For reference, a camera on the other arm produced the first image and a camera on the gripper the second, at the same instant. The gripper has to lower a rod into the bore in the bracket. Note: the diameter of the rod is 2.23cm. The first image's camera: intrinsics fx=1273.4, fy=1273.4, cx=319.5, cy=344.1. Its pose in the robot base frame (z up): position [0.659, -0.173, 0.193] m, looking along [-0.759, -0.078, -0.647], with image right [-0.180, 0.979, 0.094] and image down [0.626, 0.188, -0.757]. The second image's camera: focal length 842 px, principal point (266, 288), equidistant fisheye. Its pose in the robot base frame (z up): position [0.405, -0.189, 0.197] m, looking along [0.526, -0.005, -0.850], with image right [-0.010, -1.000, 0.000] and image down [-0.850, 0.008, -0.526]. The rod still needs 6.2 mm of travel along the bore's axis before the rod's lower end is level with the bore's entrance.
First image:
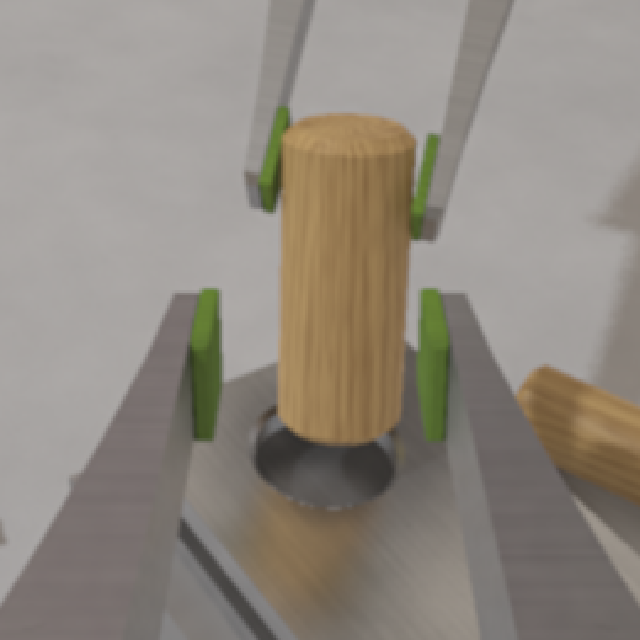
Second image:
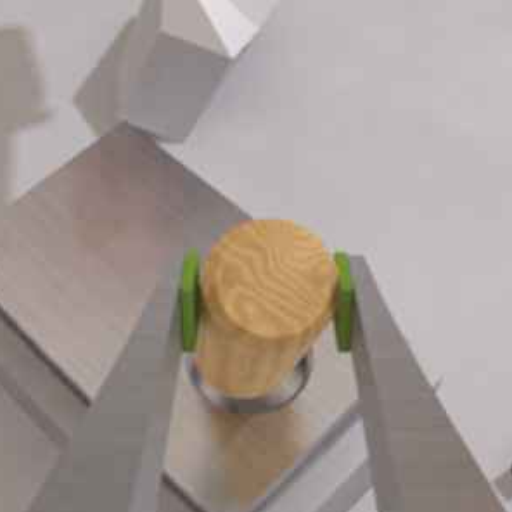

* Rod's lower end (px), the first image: (338, 421)
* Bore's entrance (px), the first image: (326, 448)
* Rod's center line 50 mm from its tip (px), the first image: (348, 153)
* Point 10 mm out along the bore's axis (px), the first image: (332, 409)
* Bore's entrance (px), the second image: (249, 356)
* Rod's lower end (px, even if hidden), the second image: (242, 349)
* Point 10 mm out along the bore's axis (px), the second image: (248, 335)
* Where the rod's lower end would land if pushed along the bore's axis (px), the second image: (243, 362)
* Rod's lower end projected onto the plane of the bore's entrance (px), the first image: (335, 445)
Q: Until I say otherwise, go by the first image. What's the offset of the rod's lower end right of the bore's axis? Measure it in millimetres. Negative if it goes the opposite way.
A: +1.4
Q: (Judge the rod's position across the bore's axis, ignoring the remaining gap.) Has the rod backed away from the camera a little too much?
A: Yes
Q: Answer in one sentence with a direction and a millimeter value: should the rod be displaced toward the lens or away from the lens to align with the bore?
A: It should be displaced 1.3 mm toward the lens.
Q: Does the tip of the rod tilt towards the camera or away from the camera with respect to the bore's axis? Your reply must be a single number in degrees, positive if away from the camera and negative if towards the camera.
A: -16
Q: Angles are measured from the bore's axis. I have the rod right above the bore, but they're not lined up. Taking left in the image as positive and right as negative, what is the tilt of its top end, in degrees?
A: 5°
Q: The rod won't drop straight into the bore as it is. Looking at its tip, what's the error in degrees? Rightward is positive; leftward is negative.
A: +5°
